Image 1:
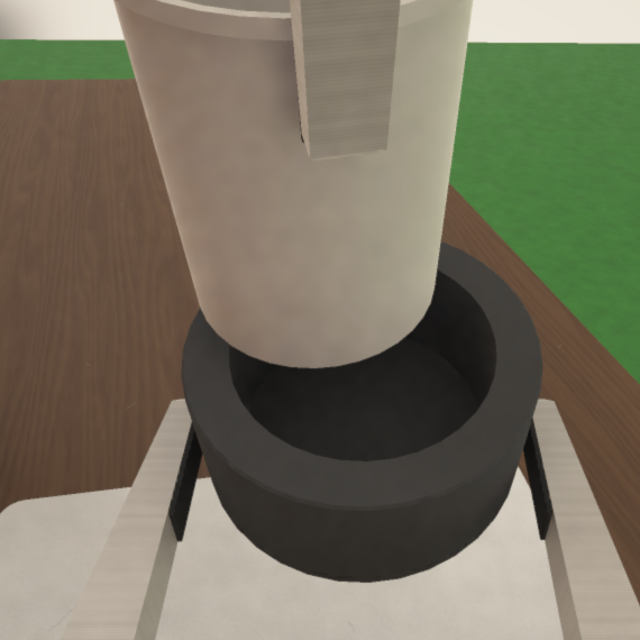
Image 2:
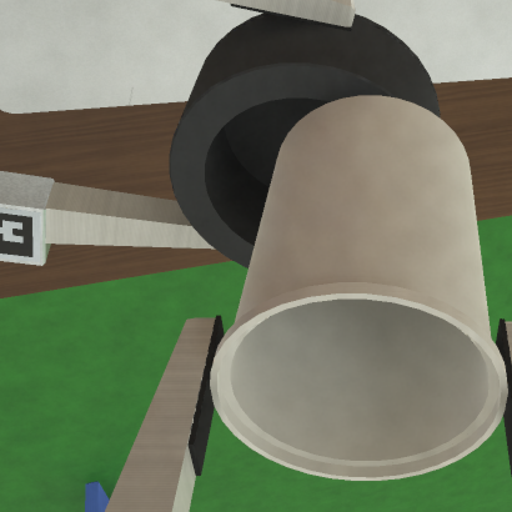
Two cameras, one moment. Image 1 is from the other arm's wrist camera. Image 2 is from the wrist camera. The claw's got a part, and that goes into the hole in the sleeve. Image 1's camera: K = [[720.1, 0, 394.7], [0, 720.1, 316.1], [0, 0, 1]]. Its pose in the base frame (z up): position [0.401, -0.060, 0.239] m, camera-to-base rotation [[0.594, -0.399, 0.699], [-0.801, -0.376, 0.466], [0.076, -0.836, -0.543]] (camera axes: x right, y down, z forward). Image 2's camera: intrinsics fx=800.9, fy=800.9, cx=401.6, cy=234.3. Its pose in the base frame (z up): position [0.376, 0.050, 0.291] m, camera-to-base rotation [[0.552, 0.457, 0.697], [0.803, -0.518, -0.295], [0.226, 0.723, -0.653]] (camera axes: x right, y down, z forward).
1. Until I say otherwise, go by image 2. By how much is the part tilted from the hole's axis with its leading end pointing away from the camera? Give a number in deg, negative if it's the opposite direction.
0
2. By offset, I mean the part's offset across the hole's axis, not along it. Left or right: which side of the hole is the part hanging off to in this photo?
right
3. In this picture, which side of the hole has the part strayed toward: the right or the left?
It has strayed toward the right.
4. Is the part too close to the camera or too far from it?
Too close
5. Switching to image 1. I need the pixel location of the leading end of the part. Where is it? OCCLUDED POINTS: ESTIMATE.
[317, 274]
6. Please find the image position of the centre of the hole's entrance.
[363, 344]
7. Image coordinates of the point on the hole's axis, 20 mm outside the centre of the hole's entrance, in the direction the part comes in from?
[363, 246]
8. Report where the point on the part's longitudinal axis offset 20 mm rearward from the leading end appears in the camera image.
[310, 171]
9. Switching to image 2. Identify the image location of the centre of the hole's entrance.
[306, 186]
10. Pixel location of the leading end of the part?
[373, 179]
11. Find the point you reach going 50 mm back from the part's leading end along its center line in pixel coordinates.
[359, 388]
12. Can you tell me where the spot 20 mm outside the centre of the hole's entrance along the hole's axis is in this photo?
[295, 253]
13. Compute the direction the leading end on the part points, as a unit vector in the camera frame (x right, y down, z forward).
[0.01, -0.65, 0.76]
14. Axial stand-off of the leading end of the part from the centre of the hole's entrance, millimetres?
2.9 mm
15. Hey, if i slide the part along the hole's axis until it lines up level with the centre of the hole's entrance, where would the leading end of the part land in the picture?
[374, 170]
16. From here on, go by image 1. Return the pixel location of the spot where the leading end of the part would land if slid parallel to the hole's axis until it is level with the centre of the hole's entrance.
[318, 287]
